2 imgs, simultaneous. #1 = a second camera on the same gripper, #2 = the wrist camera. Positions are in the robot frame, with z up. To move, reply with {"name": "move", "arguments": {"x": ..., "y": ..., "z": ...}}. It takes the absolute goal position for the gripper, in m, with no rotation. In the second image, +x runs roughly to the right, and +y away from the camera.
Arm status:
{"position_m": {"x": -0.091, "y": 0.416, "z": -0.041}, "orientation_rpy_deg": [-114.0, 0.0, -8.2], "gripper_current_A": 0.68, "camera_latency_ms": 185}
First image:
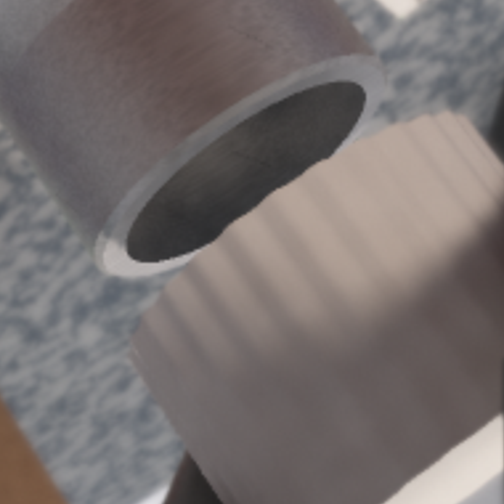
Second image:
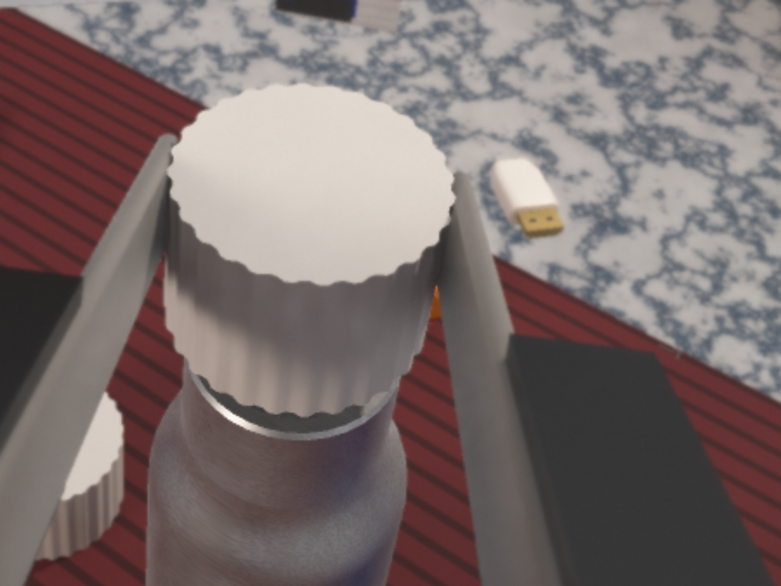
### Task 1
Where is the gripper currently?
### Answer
{"x": -0.091, "y": 0.416, "z": -0.041}
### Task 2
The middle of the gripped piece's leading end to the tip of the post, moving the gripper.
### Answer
{"name": "move", "arguments": {"x": -0.090, "y": 0.416, "z": -0.050}}
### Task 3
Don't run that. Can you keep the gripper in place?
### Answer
{"name": "move", "arguments": {"x": -0.091, "y": 0.416, "z": -0.041}}
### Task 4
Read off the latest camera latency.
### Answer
185 ms
